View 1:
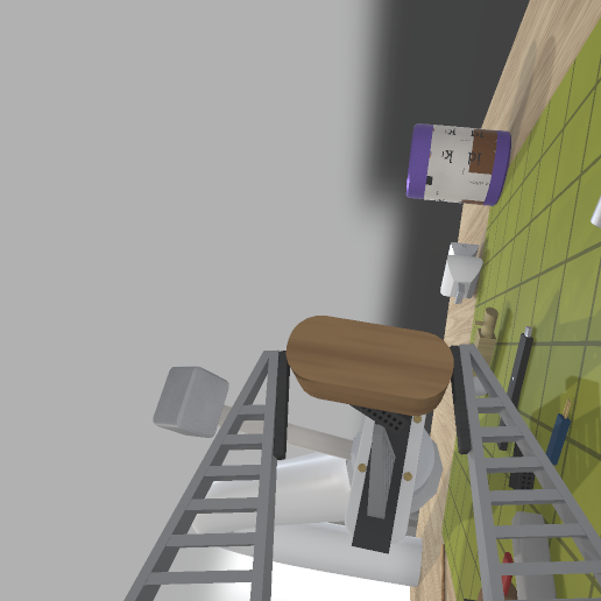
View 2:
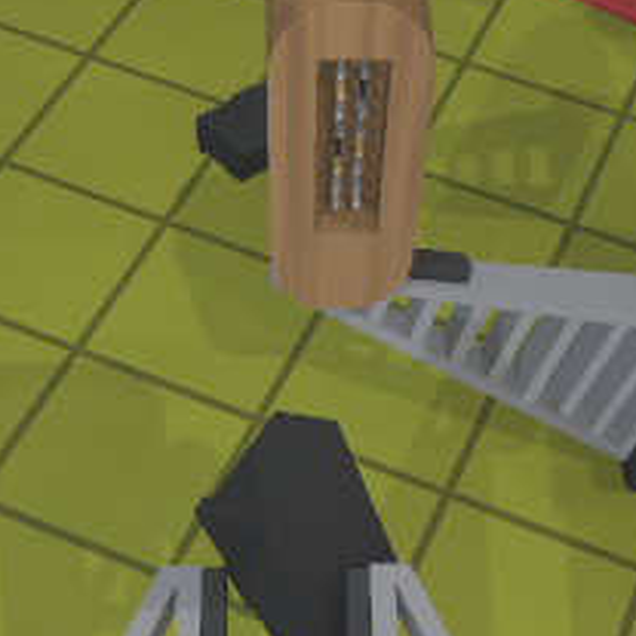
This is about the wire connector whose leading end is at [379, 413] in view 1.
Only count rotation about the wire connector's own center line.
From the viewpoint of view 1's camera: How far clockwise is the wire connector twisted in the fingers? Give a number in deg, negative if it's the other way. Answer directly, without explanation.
24
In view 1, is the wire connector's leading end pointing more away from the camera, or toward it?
Toward
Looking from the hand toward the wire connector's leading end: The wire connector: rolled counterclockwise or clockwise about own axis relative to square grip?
Counterclockwise
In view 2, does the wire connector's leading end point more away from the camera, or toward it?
Away
